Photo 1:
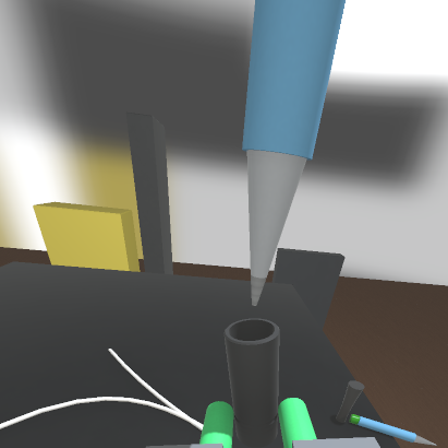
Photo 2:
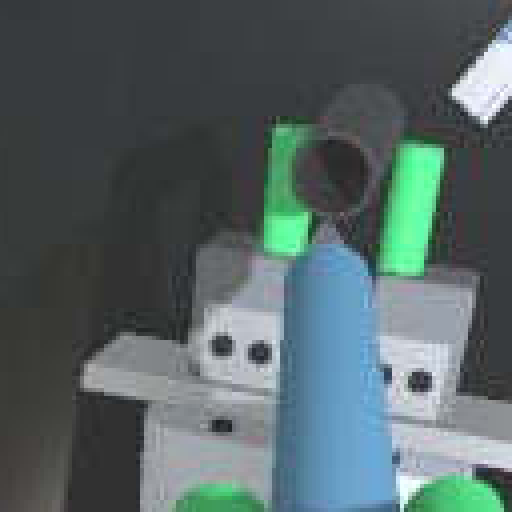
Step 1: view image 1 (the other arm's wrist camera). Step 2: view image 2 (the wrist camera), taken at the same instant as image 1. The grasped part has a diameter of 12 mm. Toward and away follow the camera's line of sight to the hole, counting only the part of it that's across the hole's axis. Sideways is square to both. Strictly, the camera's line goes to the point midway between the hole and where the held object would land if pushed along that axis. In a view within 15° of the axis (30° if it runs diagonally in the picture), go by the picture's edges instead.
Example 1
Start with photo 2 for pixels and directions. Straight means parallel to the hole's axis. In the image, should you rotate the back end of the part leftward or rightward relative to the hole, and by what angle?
Leftward, 10°

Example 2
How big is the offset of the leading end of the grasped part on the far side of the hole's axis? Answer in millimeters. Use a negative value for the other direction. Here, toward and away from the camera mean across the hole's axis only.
4.2

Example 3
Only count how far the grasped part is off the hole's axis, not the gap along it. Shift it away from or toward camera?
Toward

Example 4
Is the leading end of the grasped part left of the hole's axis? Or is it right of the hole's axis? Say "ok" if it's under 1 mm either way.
Right
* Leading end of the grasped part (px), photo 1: (254, 304)
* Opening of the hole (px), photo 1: (251, 329)
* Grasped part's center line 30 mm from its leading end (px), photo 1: (281, 123)
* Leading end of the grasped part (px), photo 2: (325, 222)
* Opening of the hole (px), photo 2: (332, 176)
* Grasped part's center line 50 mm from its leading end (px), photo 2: (330, 361)
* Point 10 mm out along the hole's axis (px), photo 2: (322, 193)
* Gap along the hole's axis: 8.7 mm
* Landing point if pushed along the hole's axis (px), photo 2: (334, 206)
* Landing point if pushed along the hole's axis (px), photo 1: (255, 338)

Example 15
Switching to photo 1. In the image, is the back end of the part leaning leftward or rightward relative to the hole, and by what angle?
Rightward, 11°

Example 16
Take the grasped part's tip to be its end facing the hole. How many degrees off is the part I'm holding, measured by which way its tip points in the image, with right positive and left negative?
-11°
